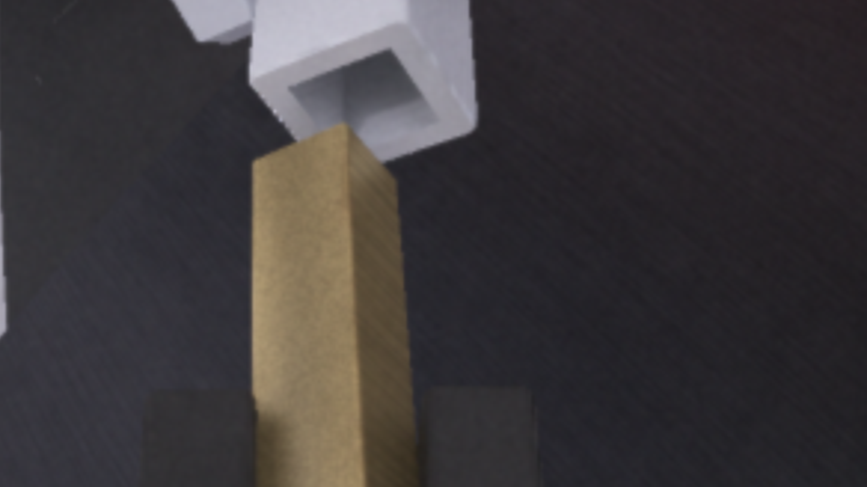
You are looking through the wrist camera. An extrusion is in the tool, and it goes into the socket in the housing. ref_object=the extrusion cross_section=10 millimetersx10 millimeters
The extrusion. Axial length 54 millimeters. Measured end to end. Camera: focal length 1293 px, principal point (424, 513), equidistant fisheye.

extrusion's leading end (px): (325, 172)
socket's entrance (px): (365, 104)
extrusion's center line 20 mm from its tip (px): (332, 351)
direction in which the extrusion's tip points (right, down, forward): [-0.07, -0.89, 0.44]
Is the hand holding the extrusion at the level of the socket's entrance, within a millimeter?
no
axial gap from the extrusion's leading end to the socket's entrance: 4.4 mm
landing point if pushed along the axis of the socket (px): (326, 138)
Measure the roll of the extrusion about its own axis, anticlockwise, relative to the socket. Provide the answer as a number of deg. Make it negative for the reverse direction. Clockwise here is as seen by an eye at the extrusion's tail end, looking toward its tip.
2
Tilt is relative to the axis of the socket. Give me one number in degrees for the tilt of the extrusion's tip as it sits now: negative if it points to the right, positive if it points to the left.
+3°
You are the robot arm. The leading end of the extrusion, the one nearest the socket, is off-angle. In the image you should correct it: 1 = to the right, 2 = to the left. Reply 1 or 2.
1
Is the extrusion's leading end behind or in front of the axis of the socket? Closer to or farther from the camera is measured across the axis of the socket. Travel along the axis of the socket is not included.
behind
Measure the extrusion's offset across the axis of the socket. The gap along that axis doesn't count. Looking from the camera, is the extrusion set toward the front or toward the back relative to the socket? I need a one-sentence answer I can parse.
It is set toward the back.
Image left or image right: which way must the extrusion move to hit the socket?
Image right
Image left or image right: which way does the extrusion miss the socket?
Image left
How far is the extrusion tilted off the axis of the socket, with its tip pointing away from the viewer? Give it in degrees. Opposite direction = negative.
-1
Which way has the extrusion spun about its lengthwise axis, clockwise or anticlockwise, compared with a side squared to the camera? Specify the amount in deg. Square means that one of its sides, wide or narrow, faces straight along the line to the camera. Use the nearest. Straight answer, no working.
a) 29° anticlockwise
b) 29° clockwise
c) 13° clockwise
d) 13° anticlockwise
a
